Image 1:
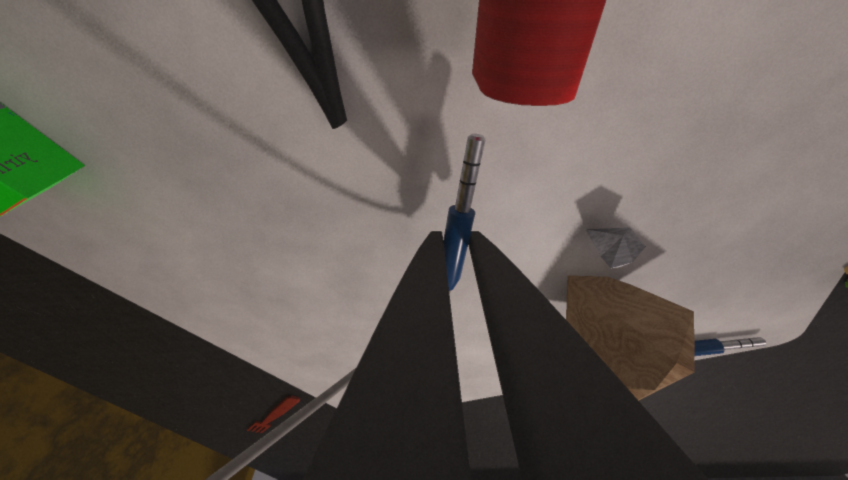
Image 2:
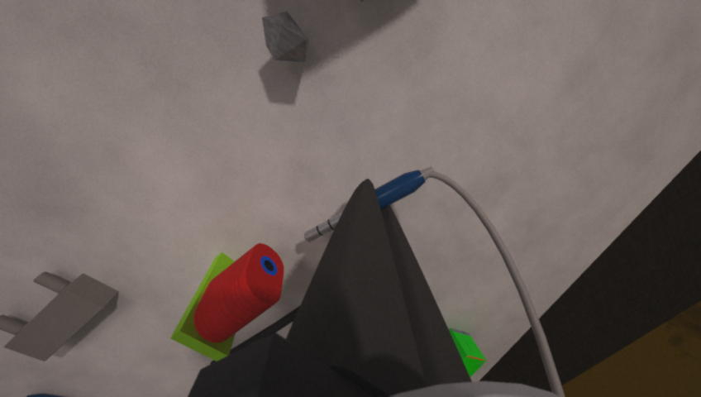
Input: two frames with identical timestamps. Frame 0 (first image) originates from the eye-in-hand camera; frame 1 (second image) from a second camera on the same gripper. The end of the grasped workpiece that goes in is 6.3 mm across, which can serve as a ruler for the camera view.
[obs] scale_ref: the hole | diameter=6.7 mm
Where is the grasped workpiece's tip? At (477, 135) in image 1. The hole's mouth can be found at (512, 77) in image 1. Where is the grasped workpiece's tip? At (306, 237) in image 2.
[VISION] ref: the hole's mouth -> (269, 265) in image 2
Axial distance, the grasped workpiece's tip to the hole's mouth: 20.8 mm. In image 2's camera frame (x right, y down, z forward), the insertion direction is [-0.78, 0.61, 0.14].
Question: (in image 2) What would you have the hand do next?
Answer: Tilt the grasped workpiece's rear end 9° toward the top of the picture and 4° to the far side, pivoting on its tip. Shift the grasped workpiece 12 mm to the near side. Then guide it straight in.
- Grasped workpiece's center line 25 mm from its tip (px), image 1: (464, 199)
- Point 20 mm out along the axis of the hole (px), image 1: (499, 147)
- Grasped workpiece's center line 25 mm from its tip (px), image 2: (343, 217)
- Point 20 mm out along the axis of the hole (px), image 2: (297, 243)
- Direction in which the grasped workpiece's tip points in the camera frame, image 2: [-0.86, 0.47, 0.22]
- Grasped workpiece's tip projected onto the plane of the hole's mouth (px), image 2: (279, 258)
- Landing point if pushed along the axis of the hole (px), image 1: (485, 67)
